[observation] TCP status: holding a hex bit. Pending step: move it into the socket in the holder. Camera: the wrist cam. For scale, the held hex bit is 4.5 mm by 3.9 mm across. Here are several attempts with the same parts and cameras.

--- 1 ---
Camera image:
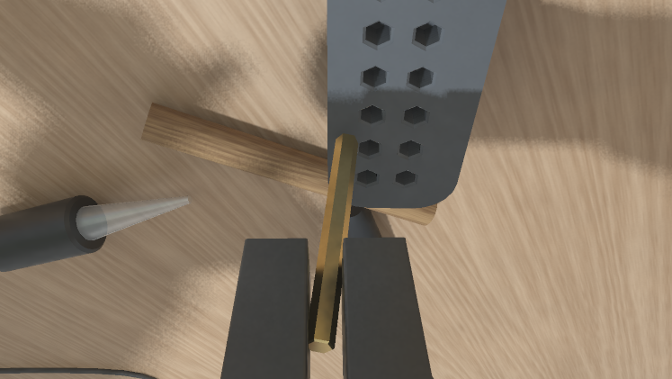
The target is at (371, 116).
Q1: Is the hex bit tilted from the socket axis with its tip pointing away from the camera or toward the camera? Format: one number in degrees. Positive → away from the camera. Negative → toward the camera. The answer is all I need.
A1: 1
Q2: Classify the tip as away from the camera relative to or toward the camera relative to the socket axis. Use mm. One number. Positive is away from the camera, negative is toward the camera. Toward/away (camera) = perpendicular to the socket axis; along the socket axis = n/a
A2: 4.3

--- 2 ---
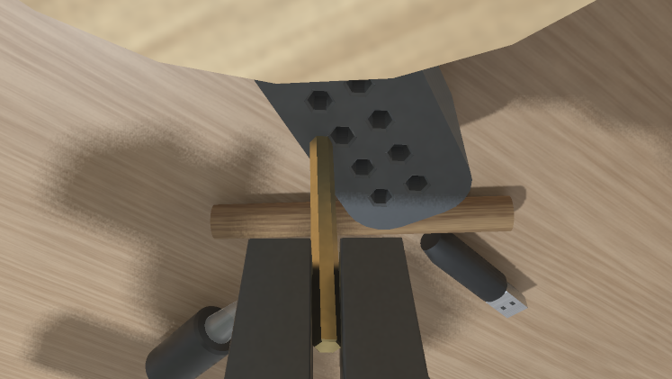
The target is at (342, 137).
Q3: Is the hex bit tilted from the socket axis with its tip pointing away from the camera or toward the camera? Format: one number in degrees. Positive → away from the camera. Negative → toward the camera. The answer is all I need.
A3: -6
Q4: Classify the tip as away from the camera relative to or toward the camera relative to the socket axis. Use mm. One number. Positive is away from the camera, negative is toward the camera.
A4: 0.3

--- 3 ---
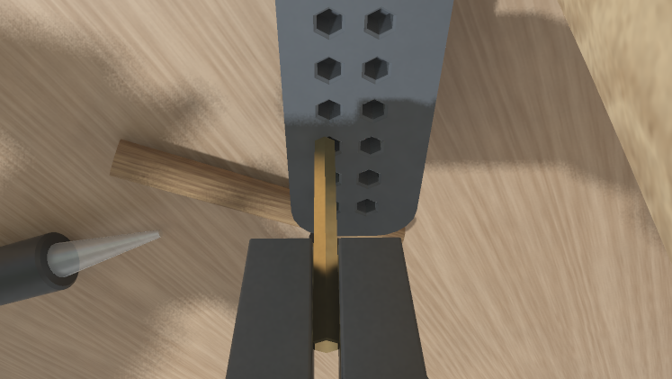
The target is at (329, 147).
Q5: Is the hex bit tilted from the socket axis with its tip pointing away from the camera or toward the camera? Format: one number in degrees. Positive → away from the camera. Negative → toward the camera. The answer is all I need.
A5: 0
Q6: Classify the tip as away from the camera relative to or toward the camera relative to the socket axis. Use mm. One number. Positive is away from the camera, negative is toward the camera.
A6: -1.1

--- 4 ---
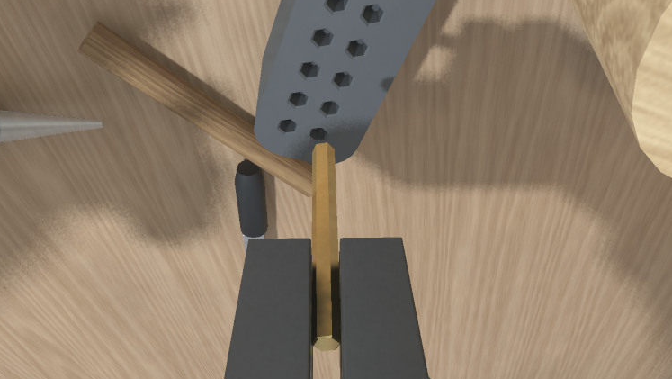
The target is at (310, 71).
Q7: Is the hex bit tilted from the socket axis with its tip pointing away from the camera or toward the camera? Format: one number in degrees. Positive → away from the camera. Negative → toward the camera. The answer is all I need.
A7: 2
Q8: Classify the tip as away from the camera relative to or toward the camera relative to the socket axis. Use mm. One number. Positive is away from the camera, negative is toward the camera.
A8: -1.5
